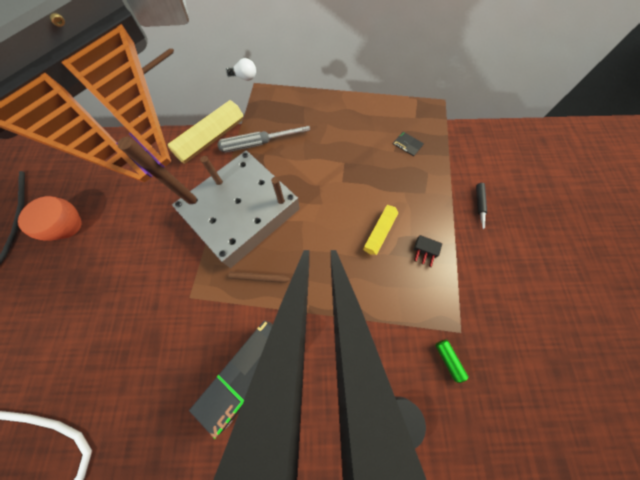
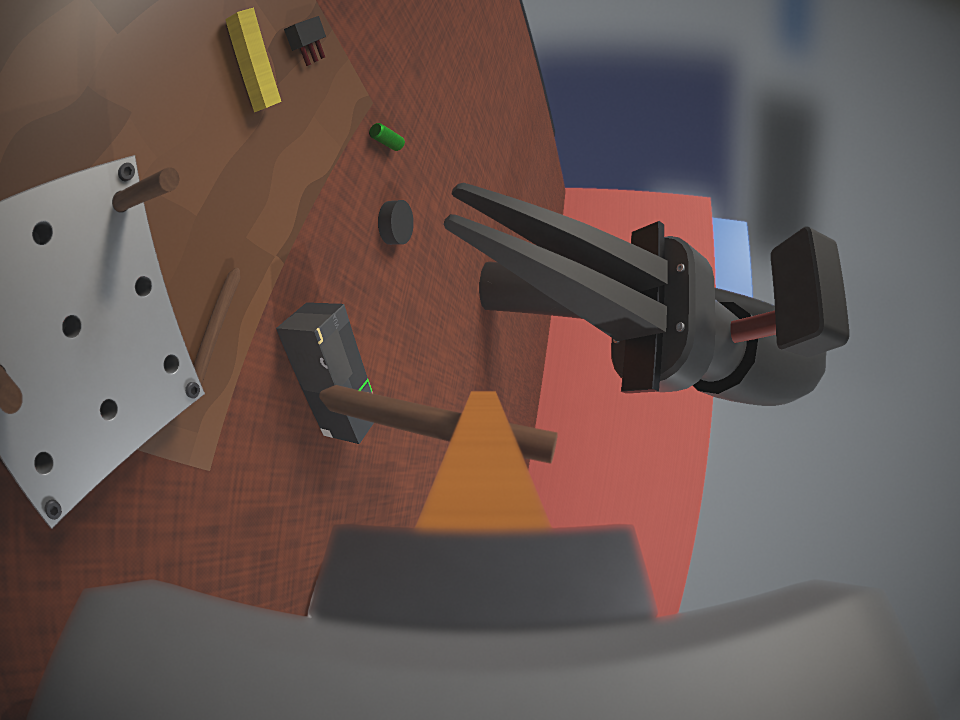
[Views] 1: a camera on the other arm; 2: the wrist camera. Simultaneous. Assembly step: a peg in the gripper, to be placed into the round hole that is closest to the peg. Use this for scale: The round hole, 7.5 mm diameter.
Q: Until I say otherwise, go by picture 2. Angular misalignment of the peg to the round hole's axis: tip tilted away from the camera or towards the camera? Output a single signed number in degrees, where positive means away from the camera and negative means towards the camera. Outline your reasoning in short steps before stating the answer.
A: Tip at (322, 395)
50 mm back along its center line: (500, 437)
If it were straight, that would be at (499, 425)
The difference has a component of 2.9 px away from the camera
At about 1.12 px/mm, that's 2.9 / 1.12 = 2.6 mm
Its tail end leans asin(2.6 / 50) = 3° that way, so its tip points towards the camera
Final answer: -3
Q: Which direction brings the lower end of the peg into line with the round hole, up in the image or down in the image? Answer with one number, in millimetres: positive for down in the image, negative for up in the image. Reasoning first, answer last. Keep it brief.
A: Tip at (322, 395), round hole at (171, 364)
Gap along the axis ≈ 81.3 mm
Pushed straight in, it lands at (174, 363)
Its miss has a component of 0.8 px up in the image
Scale that way ≈ 2.56 px/mm
Offset = 0.8 / 2.56 = 0.3 mm
Final answer: 0.3
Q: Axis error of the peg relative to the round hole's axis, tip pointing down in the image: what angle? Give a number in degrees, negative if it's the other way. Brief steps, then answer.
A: Tip at (322, 395)
50 mm back along its center line: (500, 437)
If it were straight, that would be at (499, 425)
The difference has a component of 11.9 px down in the image
At about 4.43 px/mm, that's 11.9 / 4.43 = 2.7 mm
Its tail end leans asin(2.7 / 50) = 3° that way, so its tip points up in the image
Final answer: -3
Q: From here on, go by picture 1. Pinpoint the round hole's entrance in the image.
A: (232, 241)
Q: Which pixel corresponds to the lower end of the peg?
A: (194, 202)
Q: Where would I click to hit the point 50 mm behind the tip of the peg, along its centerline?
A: (144, 159)
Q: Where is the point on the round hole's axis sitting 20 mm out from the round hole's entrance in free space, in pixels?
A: (225, 233)
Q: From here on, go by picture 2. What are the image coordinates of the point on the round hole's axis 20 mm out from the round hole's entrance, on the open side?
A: (196, 369)
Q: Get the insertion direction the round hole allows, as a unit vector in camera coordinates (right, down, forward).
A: [-0.95, -0.10, 0.31]
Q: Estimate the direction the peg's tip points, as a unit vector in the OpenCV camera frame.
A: [-0.95, -0.16, 0.27]
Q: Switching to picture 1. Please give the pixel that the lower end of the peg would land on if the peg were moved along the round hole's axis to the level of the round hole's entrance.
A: (232, 242)
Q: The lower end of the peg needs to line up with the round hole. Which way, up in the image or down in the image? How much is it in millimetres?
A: up, 1.2 mm
